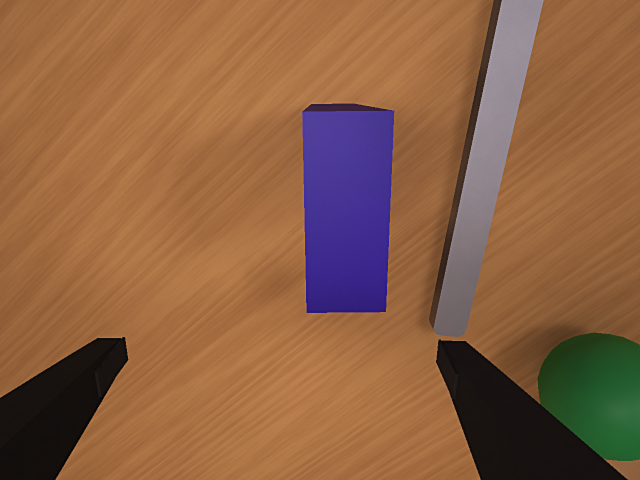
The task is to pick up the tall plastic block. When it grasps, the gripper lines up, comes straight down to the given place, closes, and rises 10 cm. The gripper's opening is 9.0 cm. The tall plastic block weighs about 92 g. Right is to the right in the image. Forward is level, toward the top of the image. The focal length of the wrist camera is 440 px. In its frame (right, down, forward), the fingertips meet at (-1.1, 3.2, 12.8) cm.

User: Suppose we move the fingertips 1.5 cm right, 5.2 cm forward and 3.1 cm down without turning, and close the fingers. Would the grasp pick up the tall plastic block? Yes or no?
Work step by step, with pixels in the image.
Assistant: Open fingertips: (193, 155) and (472, 157)
Their height above the table: 6.6 cm
Way in: clear.
The fingers overlap it by 4.7 cm from their tips.
Width at the pads: 1.9 cm
Once gripped, the pads press on it head-on.
Weight: about 92 g
Center of mass: (337, 176), 0.8 cm horizontally from the middle of where it's gripped
The pads can hold that.
Answer: Yes
